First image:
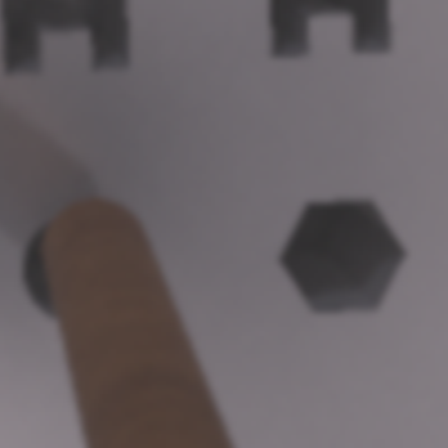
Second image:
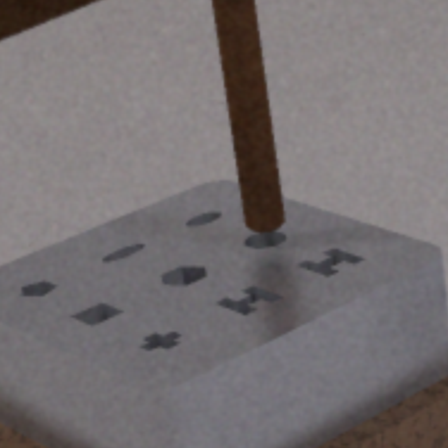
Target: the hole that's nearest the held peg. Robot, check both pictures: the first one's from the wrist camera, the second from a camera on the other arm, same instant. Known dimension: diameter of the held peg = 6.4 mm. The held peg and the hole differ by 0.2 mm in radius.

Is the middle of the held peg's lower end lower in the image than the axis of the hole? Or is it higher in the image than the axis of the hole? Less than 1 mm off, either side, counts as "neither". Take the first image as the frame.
Higher
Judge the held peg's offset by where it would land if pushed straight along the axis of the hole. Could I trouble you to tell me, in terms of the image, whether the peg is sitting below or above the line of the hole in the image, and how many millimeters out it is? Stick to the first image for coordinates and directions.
Above, 2 mm
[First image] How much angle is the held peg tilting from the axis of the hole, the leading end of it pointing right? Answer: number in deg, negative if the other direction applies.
2.0
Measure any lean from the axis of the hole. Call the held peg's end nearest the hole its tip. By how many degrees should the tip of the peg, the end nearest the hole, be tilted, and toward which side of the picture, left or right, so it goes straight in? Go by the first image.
2.0° to the left
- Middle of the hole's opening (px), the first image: (77, 269)
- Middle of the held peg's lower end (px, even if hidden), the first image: (95, 247)
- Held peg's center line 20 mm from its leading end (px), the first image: (124, 339)
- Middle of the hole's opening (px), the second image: (265, 239)
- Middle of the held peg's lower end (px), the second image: (266, 227)
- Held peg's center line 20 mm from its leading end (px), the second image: (248, 107)
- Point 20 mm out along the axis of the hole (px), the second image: (245, 122)
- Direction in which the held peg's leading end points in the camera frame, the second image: [0.07, 0.90, 0.43]
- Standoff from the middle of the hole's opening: 3 mm
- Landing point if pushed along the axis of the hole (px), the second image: (268, 244)
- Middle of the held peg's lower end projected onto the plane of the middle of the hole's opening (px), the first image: (90, 237)
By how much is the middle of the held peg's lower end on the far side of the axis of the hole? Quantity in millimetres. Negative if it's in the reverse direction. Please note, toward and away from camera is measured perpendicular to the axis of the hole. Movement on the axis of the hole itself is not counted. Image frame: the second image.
-2
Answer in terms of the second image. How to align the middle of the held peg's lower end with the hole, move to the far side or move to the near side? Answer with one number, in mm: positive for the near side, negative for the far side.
-2
